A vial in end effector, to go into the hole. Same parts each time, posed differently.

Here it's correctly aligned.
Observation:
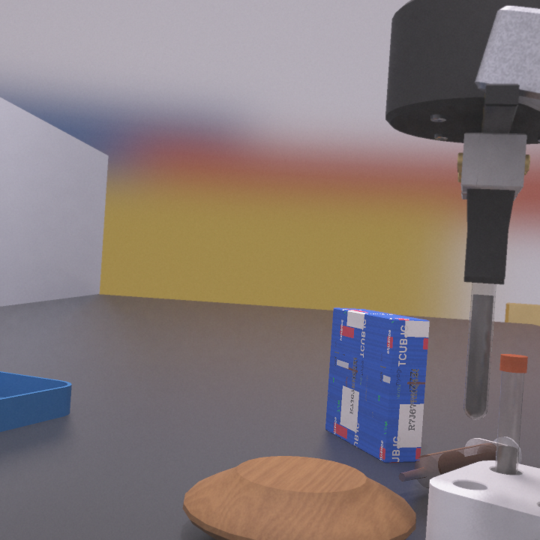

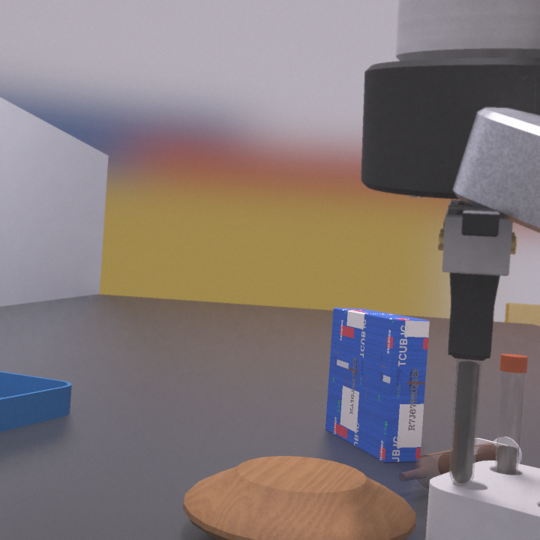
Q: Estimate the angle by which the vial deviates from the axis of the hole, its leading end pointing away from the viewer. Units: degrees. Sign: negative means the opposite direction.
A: 11
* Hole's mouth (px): [470, 484]
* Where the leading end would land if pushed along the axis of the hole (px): [460, 486]
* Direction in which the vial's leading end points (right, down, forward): [-0.01, 0.98, 0.20]

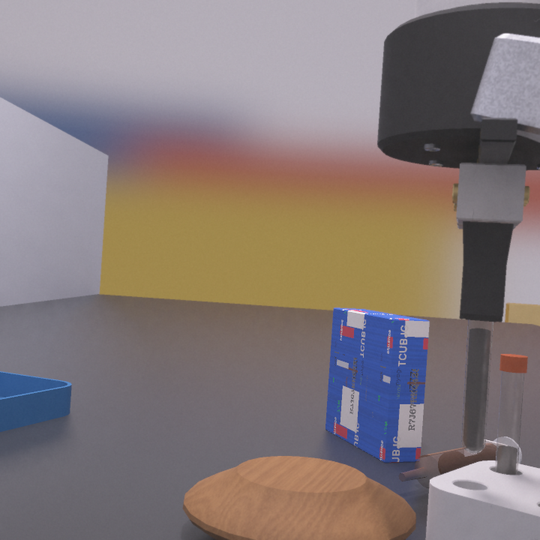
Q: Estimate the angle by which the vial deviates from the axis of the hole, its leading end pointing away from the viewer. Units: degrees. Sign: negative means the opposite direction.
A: 11
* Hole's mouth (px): [470, 484]
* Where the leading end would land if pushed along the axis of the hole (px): [470, 486]
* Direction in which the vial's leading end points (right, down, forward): [-0.01, 0.98, 0.19]

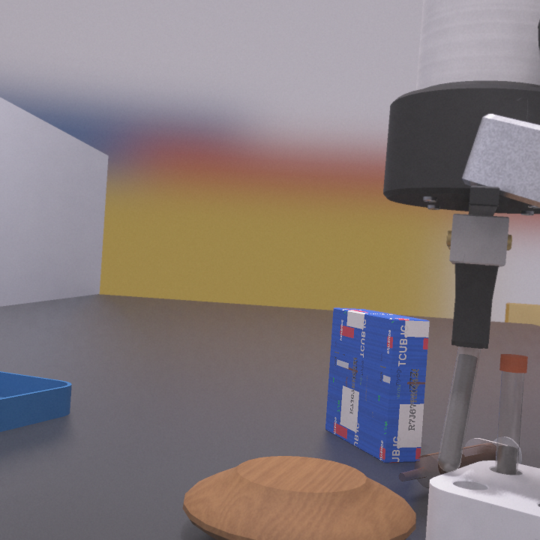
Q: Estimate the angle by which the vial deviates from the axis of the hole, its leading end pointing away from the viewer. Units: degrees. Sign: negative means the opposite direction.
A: -18
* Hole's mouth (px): [470, 484]
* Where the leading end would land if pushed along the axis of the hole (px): [446, 474]
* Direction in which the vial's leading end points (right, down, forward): [-0.24, 0.93, -0.27]

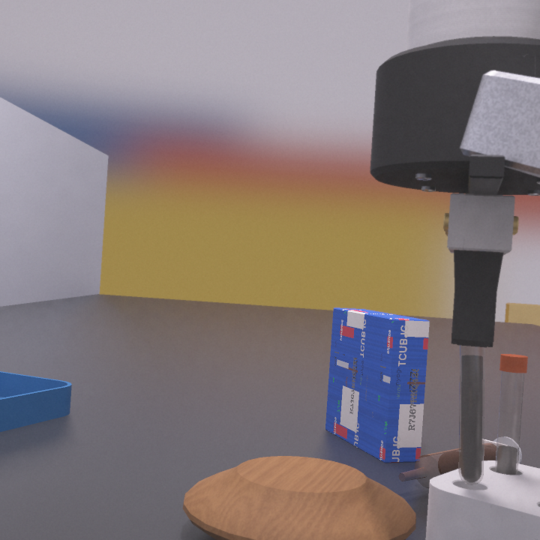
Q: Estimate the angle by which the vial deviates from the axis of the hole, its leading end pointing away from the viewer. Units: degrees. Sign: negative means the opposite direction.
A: 2
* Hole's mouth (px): [470, 484]
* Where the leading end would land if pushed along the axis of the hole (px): [470, 490]
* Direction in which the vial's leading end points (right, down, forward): [0.00, 1.00, 0.02]

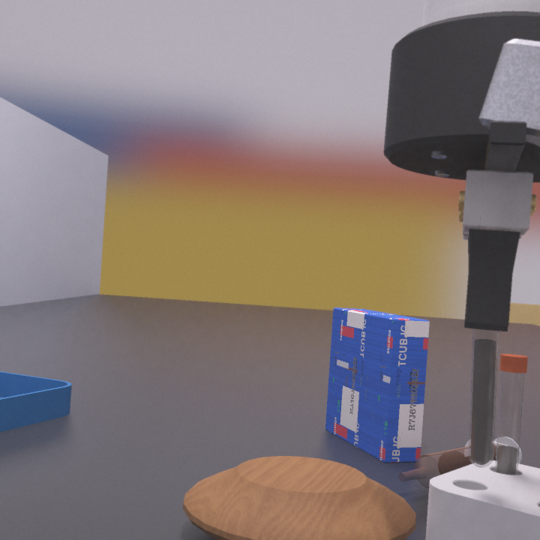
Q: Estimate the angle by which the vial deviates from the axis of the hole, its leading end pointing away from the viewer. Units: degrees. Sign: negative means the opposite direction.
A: 8
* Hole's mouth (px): [470, 484]
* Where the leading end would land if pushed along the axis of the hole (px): [479, 490]
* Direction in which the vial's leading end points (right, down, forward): [0.00, 0.99, 0.13]

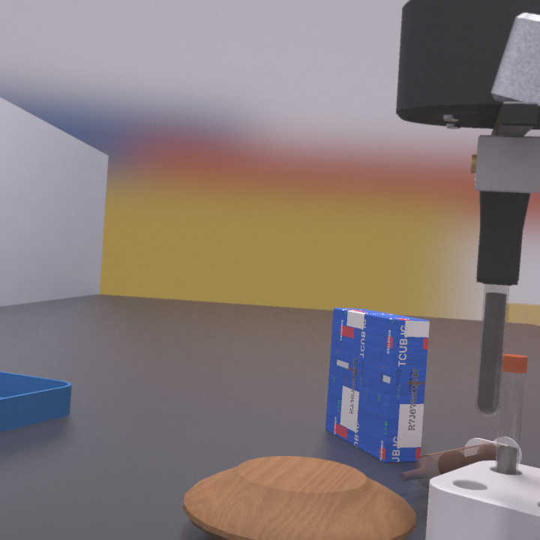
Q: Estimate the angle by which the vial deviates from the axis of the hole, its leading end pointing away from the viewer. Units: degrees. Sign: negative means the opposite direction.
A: 7
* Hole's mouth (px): [470, 484]
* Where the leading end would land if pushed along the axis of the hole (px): [482, 483]
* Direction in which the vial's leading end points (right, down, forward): [-0.04, 0.99, 0.12]

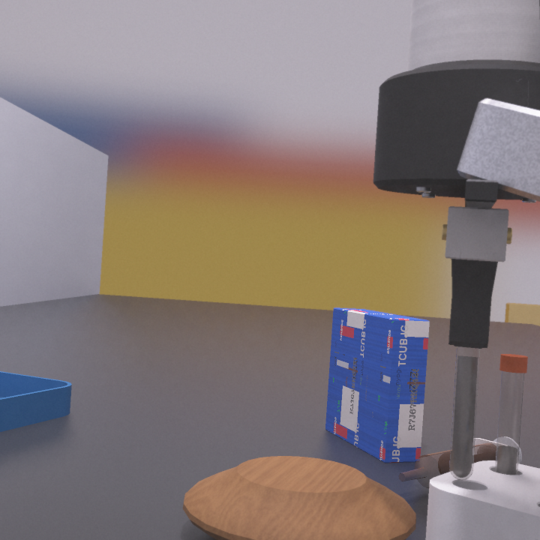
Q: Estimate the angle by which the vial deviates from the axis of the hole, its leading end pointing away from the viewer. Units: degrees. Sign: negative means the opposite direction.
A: -6
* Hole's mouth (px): [470, 484]
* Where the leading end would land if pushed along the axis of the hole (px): [460, 481]
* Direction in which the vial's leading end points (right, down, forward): [-0.08, 0.99, -0.09]
